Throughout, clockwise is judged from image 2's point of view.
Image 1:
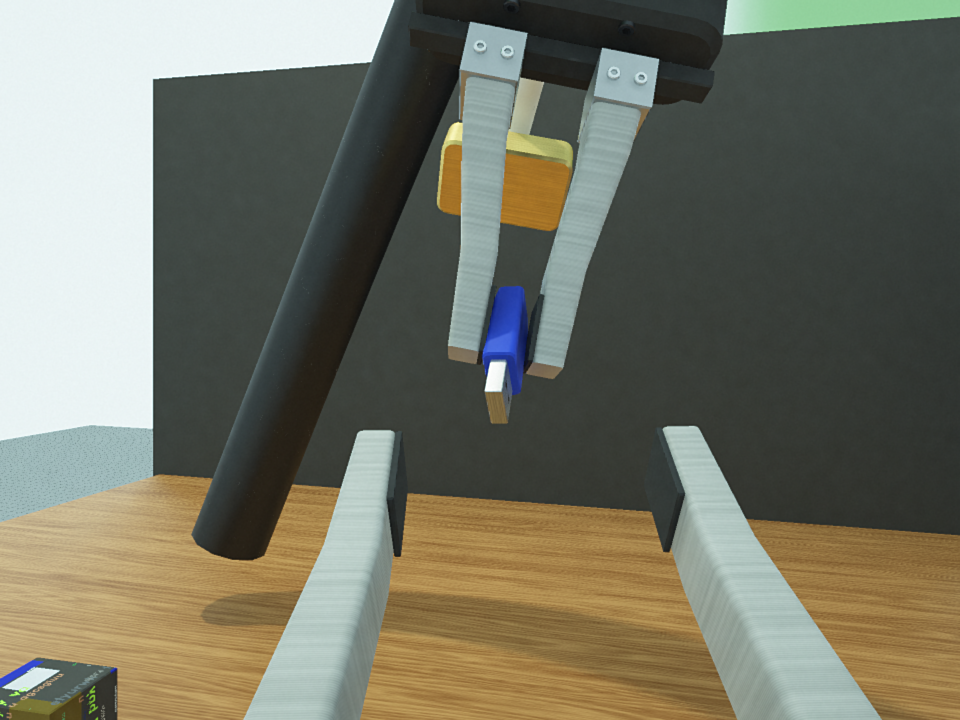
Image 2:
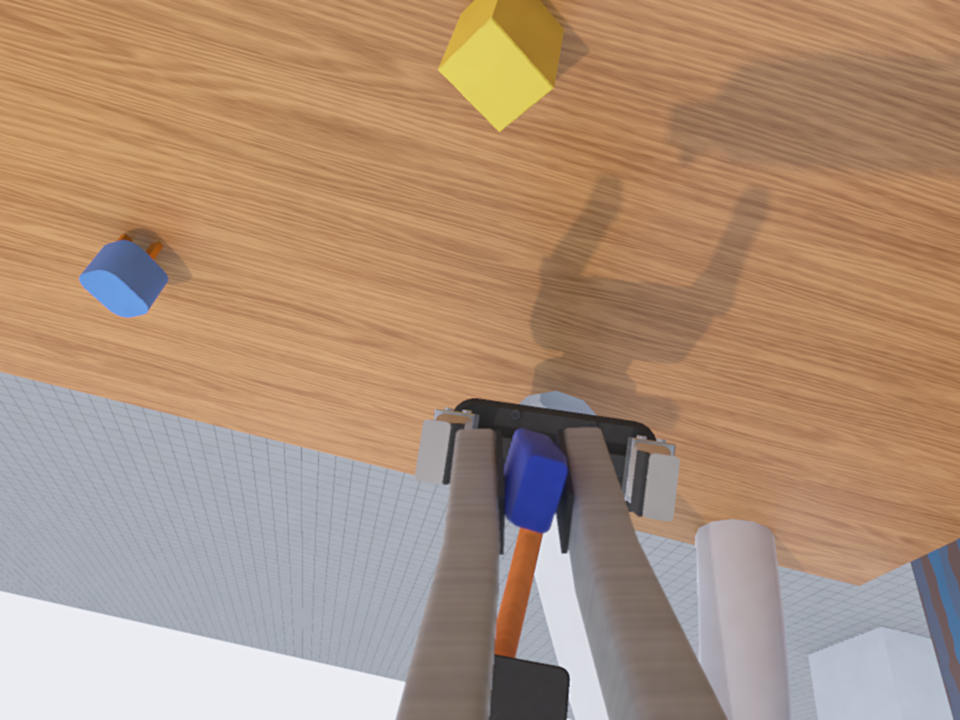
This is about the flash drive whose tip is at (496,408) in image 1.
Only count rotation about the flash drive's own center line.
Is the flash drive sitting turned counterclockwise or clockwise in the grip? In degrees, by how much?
clockwise, 17 deg
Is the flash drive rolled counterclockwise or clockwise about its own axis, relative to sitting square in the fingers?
clockwise
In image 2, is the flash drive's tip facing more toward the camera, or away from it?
away
